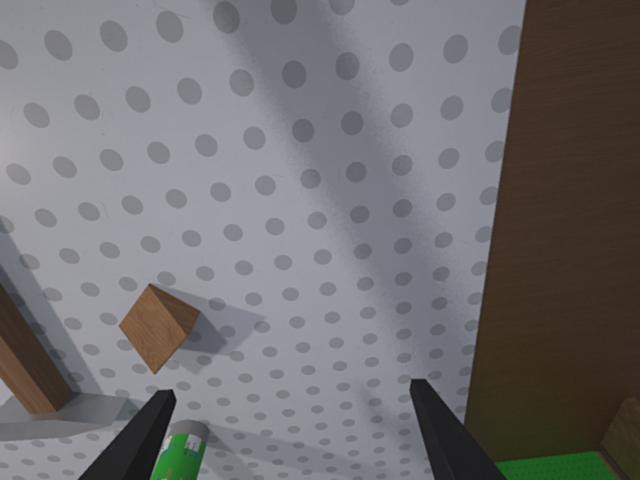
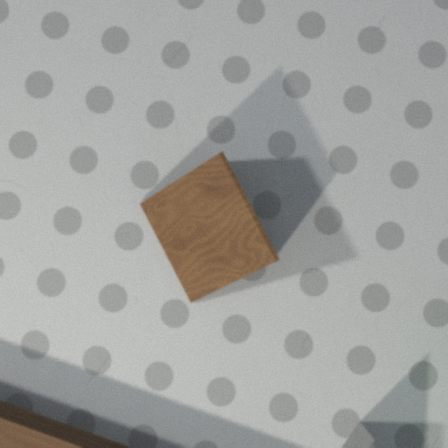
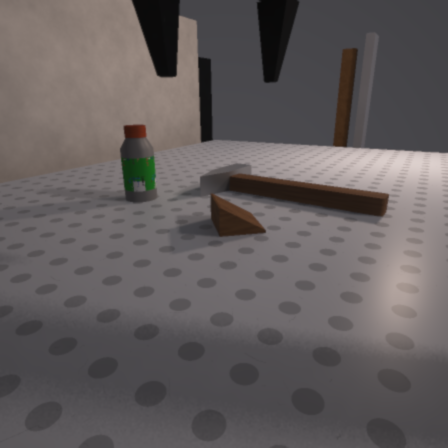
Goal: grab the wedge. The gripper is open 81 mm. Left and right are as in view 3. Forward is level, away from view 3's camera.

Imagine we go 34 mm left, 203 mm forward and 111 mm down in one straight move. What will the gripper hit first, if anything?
Nothing
